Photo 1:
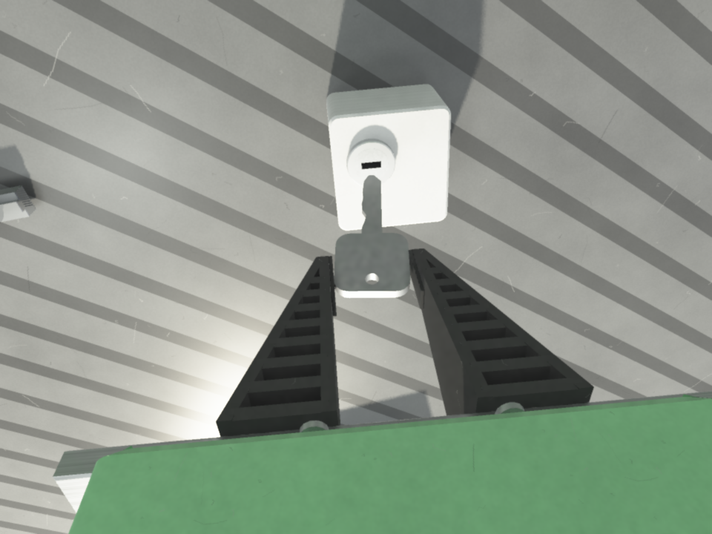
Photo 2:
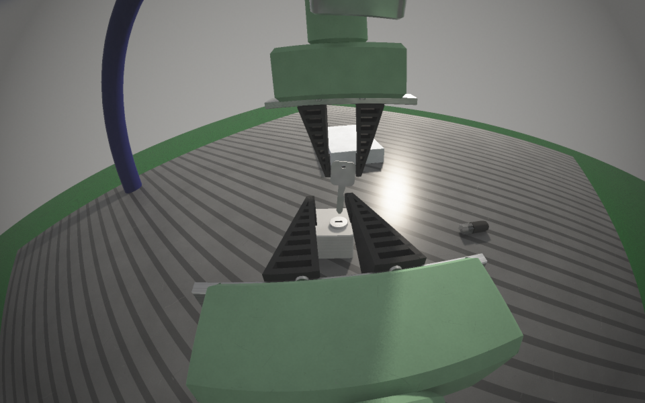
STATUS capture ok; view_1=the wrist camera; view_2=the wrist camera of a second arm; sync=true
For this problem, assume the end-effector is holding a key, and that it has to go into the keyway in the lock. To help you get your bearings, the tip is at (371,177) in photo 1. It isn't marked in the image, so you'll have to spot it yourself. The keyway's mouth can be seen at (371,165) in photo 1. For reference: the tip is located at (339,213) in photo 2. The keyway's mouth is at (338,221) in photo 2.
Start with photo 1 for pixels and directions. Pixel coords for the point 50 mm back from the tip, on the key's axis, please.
(372,292)
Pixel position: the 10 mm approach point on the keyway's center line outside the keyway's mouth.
(374,176)
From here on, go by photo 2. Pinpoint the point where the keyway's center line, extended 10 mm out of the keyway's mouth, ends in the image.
(338,213)
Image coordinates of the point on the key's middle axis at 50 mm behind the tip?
(343,162)
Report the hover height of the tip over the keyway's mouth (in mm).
9.4 mm
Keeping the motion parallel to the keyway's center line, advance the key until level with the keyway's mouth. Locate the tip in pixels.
(339,221)
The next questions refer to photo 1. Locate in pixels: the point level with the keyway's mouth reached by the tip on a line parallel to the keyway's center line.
(368,166)
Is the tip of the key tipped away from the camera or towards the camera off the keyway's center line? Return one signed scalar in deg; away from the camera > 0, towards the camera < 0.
-16
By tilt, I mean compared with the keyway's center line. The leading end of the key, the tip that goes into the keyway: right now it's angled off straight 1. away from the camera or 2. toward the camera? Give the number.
2
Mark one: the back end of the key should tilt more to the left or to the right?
right
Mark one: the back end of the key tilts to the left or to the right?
left
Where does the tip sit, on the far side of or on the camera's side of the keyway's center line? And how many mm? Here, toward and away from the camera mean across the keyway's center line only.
Far side, 0.4 mm
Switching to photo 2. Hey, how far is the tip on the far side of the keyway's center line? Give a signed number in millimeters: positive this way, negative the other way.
+0.5
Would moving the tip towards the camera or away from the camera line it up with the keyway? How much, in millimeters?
Towards, 0.5 mm
